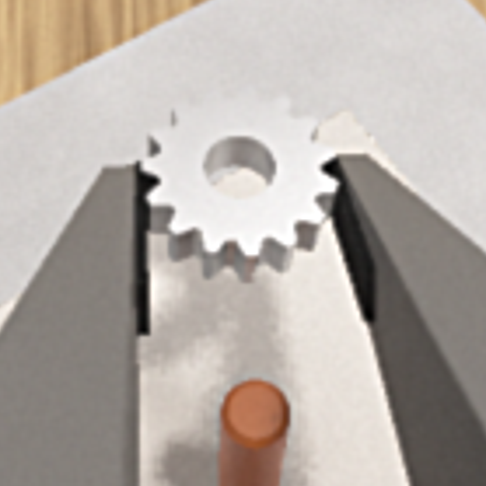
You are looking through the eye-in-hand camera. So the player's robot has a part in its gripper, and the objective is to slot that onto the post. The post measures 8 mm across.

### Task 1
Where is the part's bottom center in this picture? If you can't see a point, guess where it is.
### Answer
[236, 197]
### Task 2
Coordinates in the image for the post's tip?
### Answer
[256, 410]
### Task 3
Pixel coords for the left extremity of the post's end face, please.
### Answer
[228, 408]
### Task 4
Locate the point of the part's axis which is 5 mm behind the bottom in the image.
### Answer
[238, 176]
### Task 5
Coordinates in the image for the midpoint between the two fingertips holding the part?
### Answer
[235, 179]
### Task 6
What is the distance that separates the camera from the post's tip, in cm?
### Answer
14.8 cm
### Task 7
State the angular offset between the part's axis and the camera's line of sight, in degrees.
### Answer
29
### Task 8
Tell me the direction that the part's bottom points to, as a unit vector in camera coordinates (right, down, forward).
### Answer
[-0.06, 0.58, 0.81]
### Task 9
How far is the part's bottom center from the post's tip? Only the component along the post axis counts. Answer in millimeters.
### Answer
7.1 mm
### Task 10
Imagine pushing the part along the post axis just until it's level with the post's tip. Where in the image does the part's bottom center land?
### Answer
[234, 224]
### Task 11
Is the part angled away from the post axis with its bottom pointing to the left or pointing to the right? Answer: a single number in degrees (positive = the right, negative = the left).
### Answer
-2
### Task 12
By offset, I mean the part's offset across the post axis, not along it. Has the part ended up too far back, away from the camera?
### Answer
Yes
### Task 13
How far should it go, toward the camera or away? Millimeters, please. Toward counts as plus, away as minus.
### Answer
+23.2 mm
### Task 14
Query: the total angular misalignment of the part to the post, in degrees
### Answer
2
